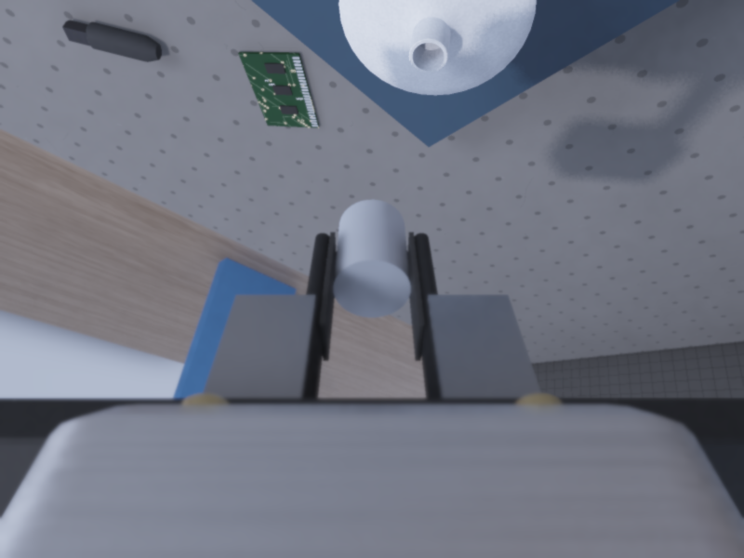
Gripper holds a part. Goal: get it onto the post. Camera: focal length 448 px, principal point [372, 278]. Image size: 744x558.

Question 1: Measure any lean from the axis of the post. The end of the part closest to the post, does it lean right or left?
It leans left.
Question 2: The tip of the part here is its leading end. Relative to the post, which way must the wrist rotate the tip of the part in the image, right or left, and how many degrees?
Right, 6.7 degrees
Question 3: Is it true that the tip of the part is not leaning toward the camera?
Yes
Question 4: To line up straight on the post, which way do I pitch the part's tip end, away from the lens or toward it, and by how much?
Toward the lens, 24.4°
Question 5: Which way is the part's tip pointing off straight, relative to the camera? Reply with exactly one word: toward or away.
away
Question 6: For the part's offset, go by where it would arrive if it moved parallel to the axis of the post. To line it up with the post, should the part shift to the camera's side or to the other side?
the camera's side
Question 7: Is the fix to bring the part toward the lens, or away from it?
Toward the lens, 3 mm.
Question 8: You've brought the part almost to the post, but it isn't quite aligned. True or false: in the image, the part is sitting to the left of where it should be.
True
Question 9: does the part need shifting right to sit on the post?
yes
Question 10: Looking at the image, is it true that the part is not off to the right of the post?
Yes
